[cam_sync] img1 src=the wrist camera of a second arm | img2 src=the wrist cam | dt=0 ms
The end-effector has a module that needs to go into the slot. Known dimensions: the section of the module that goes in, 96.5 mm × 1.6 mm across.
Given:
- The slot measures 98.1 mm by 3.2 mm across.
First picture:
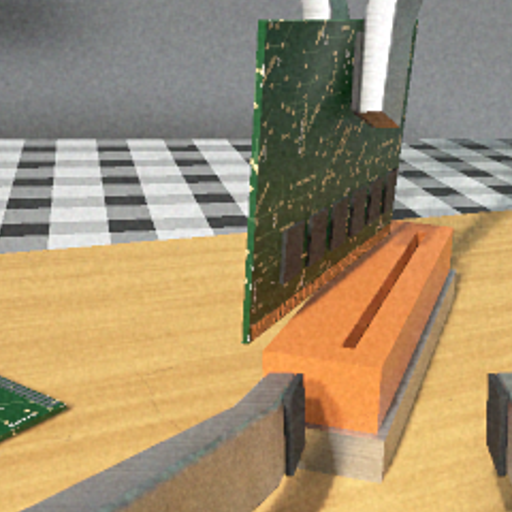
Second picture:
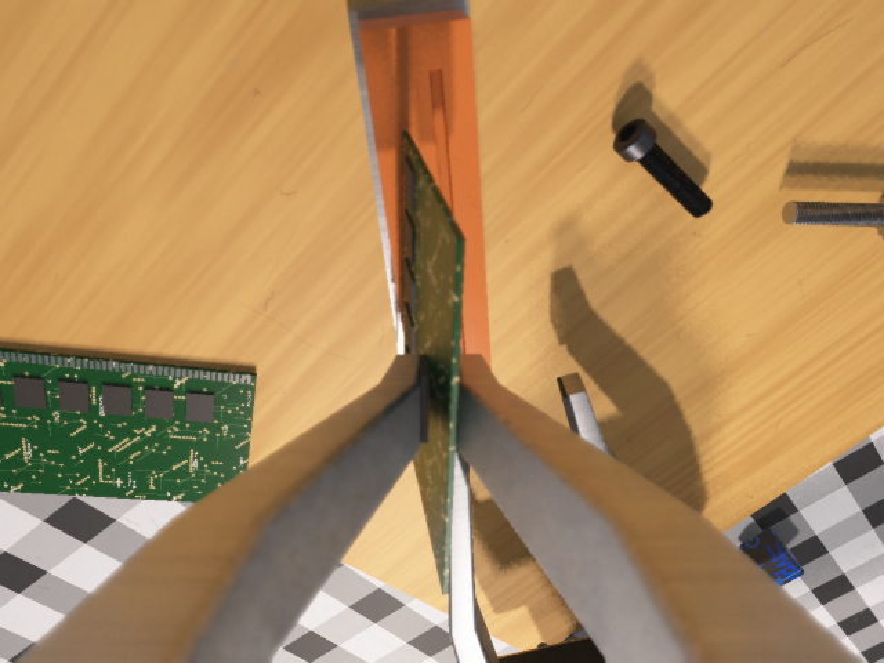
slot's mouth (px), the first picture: [392, 278]
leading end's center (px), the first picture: [330, 277]
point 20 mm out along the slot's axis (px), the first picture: [396, 210]
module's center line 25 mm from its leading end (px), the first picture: [339, 188]
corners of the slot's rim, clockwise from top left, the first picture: [416, 232], [425, 233], [355, 346], [341, 344]
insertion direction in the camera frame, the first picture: [-0.07, 0.91, 0.40]
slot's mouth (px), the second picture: [451, 246]
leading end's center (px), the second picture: [405, 294]
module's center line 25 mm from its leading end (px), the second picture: [419, 340]
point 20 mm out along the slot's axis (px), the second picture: [461, 279]
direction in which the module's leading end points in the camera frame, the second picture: [-0.19, -0.52, 0.84]
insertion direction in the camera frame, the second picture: [-0.12, -0.52, 0.84]
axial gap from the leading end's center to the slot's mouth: 0.0022 m
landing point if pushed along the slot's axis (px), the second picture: [405, 290]
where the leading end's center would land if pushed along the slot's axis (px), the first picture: [330, 285]
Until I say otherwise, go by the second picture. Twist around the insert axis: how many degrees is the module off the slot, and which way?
7°, clockwise
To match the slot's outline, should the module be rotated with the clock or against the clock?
against
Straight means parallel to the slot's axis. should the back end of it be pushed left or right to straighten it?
left
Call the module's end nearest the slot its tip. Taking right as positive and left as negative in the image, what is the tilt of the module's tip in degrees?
-4°
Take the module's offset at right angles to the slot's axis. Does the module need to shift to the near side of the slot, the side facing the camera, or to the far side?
near
